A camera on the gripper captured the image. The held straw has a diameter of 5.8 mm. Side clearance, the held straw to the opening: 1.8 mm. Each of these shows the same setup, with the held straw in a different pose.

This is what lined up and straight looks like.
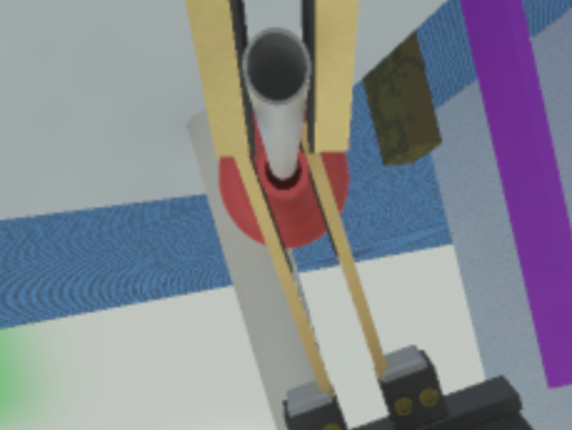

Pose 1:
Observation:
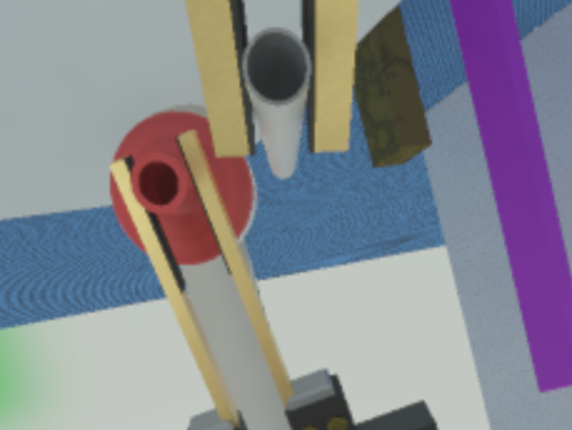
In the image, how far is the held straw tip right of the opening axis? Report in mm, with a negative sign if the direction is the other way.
28.5
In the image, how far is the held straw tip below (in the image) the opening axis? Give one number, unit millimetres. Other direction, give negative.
-3.9
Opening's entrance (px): [158, 183]
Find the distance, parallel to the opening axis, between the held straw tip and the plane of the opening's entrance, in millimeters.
Hard to tell from nearly end-on: roughly 0 to 19 mm. A look from the side would settle it.

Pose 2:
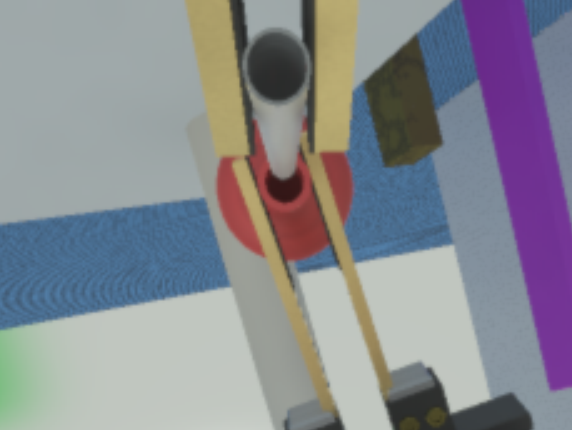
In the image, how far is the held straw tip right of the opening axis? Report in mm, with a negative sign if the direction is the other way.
-0.3
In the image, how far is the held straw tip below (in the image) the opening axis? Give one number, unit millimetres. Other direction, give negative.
-3.2
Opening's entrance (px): [284, 182]
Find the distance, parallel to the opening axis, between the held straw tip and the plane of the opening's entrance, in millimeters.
Hard to tell from nearly end-on: roughly 4 to 27 mm. A look from the side would settle it.

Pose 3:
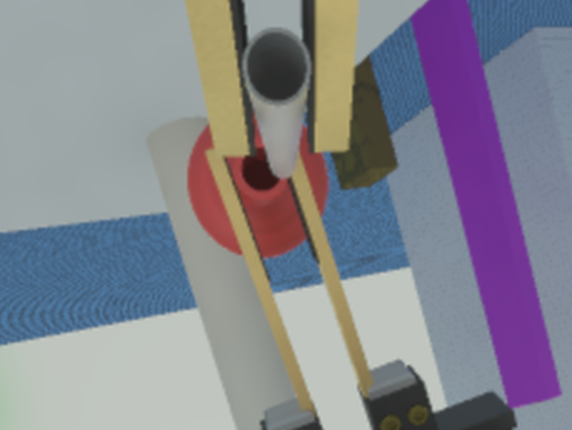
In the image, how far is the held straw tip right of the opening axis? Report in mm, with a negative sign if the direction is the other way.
4.8
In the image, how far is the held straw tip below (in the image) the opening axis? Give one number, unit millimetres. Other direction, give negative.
-0.8
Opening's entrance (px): [261, 169]
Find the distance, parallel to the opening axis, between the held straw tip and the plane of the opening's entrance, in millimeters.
Hard to tell from nearly end-on: roughly 0 to 21 mm. A look from the side would settle it.

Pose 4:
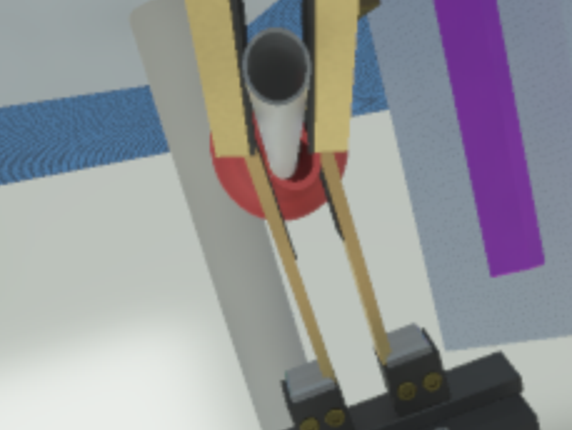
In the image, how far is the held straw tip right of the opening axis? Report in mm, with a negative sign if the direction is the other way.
-3.5
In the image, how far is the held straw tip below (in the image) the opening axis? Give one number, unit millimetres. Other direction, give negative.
0.0
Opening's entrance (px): [294, 160]
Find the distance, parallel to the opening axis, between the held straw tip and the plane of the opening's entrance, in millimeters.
Hard to tell from nearly end-on: roughly 5 to 28 mm. A look from the side would settle it.

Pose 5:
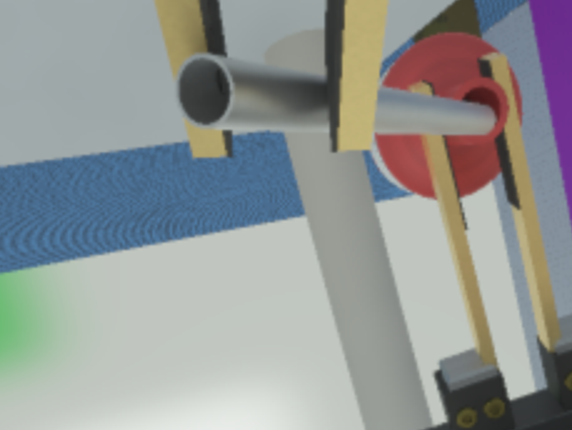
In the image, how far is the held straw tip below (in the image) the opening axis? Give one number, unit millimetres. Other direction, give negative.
1.9
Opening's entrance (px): [479, 111]
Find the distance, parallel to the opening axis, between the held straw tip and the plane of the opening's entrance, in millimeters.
Hard to tell from nearly end-on: roughly 0 to 20 mm. A look from the side would settle it.

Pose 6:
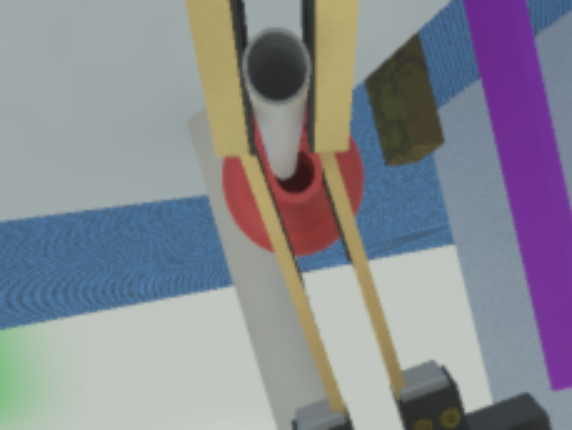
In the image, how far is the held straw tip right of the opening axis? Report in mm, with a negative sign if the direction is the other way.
-2.6
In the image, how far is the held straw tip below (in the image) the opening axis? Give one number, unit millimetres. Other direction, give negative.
-1.5
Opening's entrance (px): [294, 171]
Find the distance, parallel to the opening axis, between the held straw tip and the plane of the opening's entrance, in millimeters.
Hard to tell from nearly end-on: roughly 0 to 17 mm. A look from the side would settle it.

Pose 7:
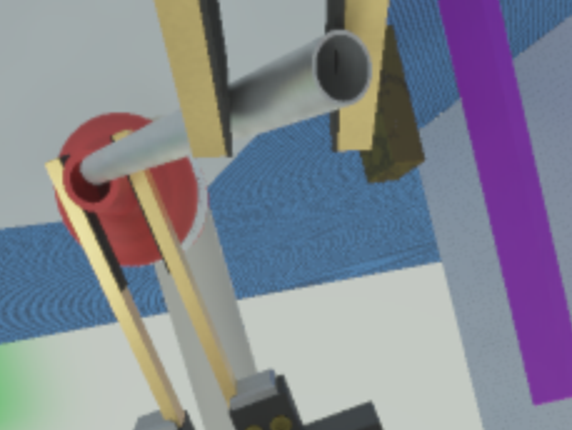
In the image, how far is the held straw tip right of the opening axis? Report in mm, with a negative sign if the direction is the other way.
3.4
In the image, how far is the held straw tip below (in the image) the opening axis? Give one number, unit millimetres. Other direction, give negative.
-1.7
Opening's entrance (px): [90, 181]
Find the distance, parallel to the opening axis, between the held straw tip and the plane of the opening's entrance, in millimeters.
Hard to tell from nearly end-on: roughly 5 to 28 mm. A look from the side would settle it.
